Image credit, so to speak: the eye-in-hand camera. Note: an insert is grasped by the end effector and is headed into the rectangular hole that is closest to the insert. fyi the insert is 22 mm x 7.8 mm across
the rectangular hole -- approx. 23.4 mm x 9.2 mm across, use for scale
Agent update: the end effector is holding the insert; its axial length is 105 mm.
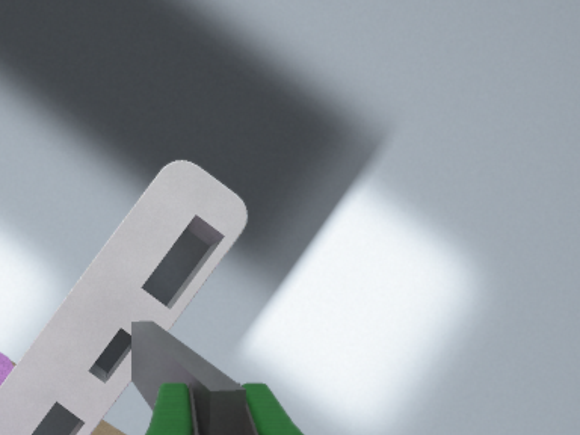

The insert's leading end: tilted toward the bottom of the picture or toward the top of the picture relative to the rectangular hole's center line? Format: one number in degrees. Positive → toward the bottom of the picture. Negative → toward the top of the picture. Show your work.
Leading end at (142, 351)
50 mm back along its center line: (171, 382)
If it were straight, that would be at (147, 361)
The difference has a component of 20.7 px toward the bottom of the picture
At about 3.44 px/mm, that's 20.7 / 3.44 = 6.0 mm
Its back end leans asin(6.0 / 50) = 7° that way, so its leading end points toward the top of the picture
=> -7

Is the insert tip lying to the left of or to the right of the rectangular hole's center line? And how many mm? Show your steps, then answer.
Leading end at (142, 351), rectangular hole at (113, 355)
Gap along the axis ≈ 41.6 mm
Pushed straight in, it lands at (139, 345)
Its miss has a component of 26.2 px to the right
Scale that way ≈ 2.33 px/mm
Offset = 26.2 / 2.33 = 11.2 mm
=> 11.2 mm right

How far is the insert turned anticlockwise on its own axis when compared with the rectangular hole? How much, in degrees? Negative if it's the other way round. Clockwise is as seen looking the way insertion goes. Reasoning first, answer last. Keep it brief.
Across its leading end, its midline runs from (131, 351) to (152, 350)
Matched to the rectangular hole, that would run from (133, 344) to (150, 357)
So it's rolled about 37° anticlockwise
=> 37

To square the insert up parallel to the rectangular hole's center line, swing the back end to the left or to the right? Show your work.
Leading end at (142, 351)
50 mm back along its center line: (171, 382)
If it were straight, that would be at (147, 361)
The difference has a component of 24.6 px to the right
At about 3.44 px/mm, that's 24.6 / 3.44 = 7.2 mm
Its back end leans asin(7.2 / 50) = 8° that way, so its leading end points to the left
=> Left

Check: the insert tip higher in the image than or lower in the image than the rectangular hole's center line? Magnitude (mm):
4.6 mm higher
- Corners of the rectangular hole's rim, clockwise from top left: (120, 327), (138, 340), (105, 383), (88, 371)
